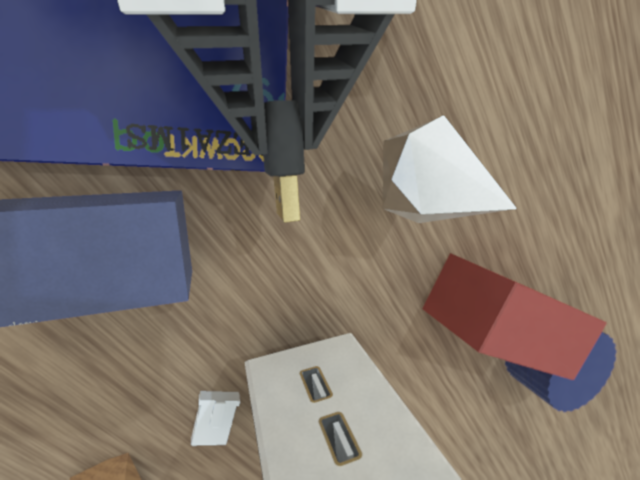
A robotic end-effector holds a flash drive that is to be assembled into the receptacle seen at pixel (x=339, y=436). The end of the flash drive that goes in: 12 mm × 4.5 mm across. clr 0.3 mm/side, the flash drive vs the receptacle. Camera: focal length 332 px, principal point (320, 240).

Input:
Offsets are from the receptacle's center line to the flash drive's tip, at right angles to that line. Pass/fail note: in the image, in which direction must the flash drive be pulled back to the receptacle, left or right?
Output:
Right
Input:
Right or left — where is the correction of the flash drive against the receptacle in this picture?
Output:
Right
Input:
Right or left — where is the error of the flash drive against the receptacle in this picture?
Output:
Left
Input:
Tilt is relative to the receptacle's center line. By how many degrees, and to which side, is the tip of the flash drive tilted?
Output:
2° to the left
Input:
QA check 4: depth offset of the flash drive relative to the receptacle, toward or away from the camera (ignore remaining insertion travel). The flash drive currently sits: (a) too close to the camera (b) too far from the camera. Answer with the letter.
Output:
b
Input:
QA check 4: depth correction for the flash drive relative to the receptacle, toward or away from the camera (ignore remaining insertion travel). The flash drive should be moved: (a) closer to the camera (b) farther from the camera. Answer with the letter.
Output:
a
